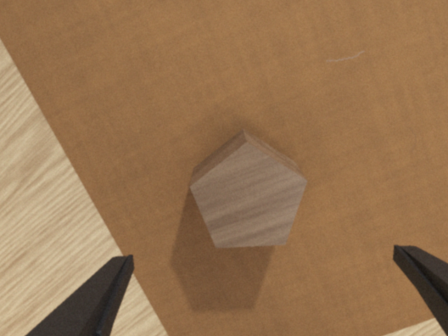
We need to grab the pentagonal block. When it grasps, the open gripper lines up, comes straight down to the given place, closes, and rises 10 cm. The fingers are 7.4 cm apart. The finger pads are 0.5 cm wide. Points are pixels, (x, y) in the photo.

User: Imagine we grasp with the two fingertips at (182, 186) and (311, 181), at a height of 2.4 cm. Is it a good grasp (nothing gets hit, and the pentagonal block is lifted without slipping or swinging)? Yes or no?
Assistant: Yes
